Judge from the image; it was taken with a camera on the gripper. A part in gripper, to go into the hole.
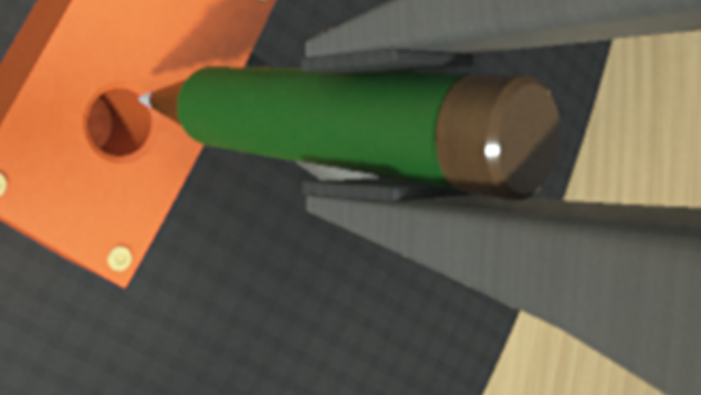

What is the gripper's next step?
Swing the part's rear end 4.9° toward the top of the picture and 5.9° toward the viewer, pivoting on its leading end. Shift the part 5.3 mm toward the bottom of the picture and 0.6 mm away from the viewer. Then slide it straight in.
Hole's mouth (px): (122, 122)
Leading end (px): (142, 98)
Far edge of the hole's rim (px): (154, 120)
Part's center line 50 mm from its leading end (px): (271, 111)
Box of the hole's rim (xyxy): [89, 87, 154, 156]
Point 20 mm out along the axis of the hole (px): (152, 121)
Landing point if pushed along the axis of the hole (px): (118, 100)
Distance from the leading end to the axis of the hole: 5.3 mm
